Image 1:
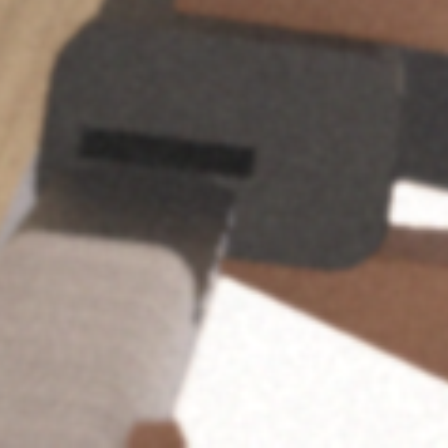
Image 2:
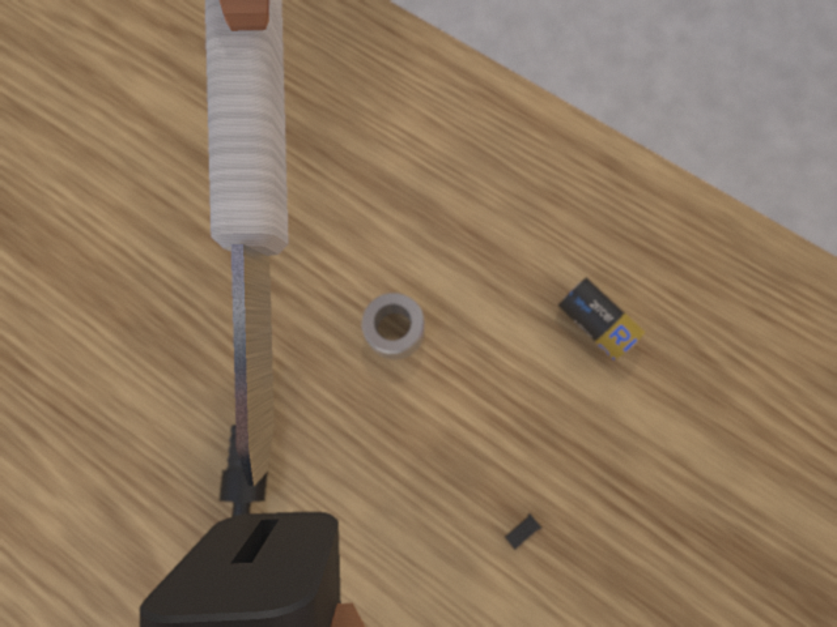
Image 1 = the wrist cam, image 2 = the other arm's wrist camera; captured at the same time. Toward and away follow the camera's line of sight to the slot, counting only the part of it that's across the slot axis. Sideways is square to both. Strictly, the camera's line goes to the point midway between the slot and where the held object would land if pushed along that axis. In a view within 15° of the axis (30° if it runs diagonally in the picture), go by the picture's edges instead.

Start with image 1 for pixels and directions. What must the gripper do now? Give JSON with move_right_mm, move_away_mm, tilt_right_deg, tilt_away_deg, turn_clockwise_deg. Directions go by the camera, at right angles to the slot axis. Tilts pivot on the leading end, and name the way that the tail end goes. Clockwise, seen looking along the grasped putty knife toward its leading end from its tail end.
{"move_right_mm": 0.1, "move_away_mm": 0.5, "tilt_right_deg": 0, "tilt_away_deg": 0, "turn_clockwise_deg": 0}

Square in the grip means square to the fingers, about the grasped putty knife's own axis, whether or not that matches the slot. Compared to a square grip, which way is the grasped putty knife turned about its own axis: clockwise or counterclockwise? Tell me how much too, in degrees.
10° clockwise
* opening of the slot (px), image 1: (167, 152)
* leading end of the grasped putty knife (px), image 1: (155, 173)
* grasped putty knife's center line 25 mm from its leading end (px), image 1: (122, 239)
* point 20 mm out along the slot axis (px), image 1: (143, 198)
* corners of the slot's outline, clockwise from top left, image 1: (81, 125), (257, 148), (252, 179), (76, 157)
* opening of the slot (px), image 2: (257, 539)
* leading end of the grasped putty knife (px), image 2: (258, 478)
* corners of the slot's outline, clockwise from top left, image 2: (261, 519), (279, 518), (252, 562), (229, 563)
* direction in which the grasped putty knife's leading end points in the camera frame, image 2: [0.03, 1.00, -0.02]
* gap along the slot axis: 11.4 mm
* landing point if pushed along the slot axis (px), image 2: (259, 539)
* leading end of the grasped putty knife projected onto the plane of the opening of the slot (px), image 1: (168, 148)

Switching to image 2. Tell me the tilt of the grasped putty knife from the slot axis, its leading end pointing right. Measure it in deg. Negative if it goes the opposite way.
0
